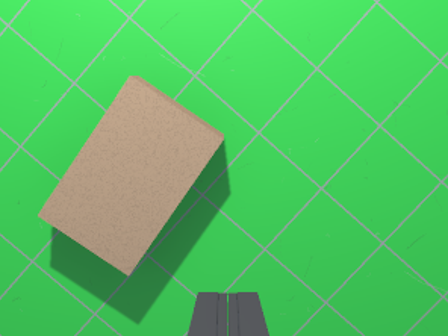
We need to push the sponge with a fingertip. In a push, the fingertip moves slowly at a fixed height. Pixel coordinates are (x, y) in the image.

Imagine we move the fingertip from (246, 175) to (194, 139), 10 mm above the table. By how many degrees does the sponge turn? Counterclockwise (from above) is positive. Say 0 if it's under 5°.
18
